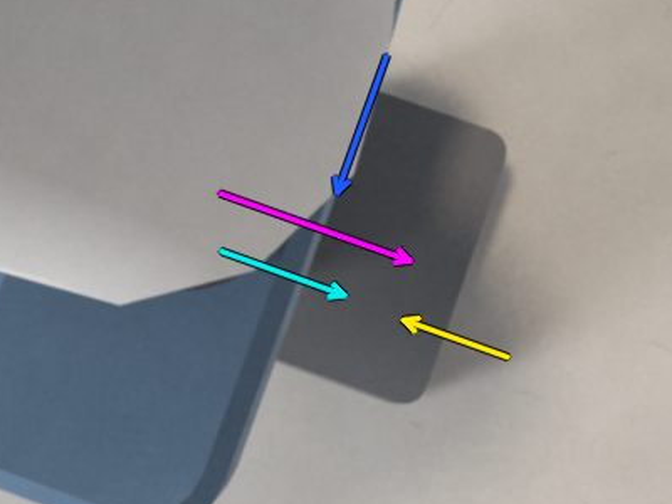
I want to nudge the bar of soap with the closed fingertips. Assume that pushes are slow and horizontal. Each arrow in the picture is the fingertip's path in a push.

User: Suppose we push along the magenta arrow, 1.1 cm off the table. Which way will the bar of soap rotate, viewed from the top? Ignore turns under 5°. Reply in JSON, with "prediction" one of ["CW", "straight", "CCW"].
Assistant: {"prediction": "straight"}
